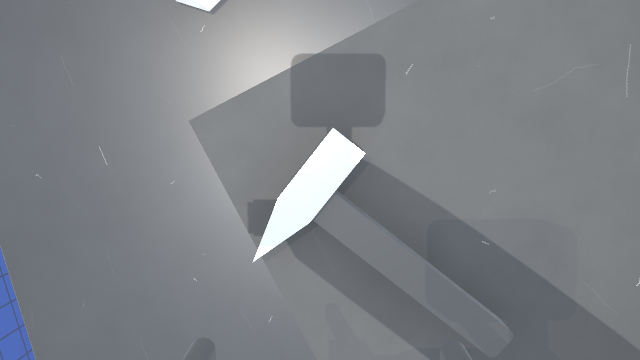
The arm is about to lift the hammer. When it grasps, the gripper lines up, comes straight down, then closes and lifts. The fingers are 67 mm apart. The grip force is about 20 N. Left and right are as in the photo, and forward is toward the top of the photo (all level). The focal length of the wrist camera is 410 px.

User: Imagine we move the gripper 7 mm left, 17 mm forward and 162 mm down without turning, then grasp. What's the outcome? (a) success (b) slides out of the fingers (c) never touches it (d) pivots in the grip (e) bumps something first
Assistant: a
